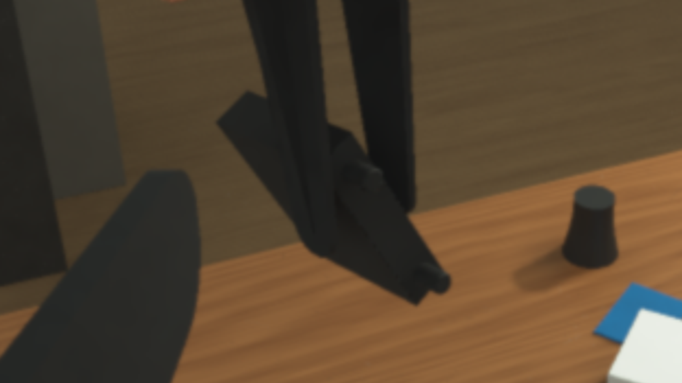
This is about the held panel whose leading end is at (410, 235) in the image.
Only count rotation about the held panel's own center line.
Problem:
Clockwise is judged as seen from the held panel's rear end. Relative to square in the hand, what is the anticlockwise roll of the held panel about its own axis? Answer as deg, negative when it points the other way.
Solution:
-25

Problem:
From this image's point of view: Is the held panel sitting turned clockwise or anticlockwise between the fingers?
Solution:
anticlockwise

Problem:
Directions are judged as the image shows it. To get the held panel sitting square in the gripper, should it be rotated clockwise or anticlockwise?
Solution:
clockwise
